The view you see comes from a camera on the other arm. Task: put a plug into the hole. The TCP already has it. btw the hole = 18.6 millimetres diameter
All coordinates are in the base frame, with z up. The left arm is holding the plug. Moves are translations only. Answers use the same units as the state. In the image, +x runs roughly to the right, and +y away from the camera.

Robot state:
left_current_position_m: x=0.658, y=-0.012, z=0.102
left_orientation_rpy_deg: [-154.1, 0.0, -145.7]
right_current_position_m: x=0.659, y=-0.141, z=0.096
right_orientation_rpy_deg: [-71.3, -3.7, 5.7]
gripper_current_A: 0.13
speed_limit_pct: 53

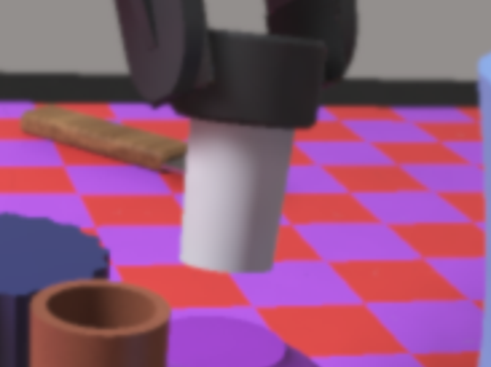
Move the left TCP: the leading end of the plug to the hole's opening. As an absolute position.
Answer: x=0.638, y=-0.032, z=0.100
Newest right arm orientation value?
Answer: [-71.3, -3.7, 5.7]
